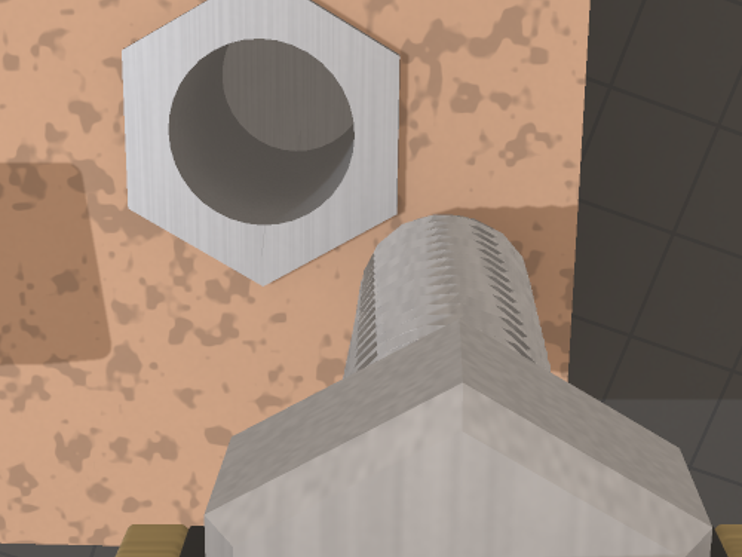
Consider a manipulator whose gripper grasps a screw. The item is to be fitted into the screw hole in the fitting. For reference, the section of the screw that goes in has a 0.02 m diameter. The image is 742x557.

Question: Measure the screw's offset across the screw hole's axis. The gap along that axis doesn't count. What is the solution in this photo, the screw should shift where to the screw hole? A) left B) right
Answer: A
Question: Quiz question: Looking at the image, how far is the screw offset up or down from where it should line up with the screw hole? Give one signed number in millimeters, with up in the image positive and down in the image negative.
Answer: -18 mm
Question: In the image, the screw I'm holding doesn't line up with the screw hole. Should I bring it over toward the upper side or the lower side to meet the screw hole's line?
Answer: upper
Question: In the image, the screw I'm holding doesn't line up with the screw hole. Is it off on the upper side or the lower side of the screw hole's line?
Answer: lower
